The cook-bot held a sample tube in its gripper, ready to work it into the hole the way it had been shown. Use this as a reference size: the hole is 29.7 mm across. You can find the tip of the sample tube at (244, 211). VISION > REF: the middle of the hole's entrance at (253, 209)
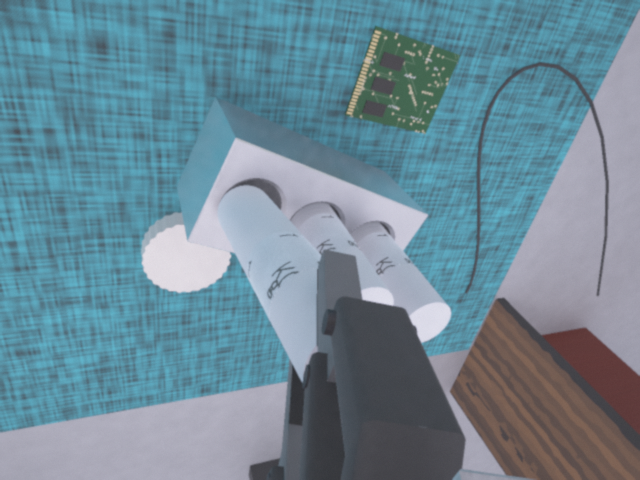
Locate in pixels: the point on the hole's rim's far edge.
(262, 232)
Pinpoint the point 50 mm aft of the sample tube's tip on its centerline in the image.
(275, 255)
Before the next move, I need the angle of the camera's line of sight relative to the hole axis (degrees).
33°
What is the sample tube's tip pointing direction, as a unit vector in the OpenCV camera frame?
[-0.38, -0.39, 0.84]
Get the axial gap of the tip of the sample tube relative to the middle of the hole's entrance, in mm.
2.4 mm
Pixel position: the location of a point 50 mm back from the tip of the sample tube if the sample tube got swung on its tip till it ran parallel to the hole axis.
(270, 276)
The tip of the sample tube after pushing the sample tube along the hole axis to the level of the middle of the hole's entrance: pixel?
(243, 208)
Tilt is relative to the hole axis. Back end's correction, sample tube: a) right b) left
b
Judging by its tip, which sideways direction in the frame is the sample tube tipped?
Left
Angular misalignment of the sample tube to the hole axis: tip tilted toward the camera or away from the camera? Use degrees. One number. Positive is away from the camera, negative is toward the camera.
+10
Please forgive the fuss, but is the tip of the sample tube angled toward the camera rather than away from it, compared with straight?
No
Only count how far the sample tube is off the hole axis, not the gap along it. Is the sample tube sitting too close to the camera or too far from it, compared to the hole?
Too close
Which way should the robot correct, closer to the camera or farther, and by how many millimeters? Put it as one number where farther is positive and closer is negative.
+2.4 mm
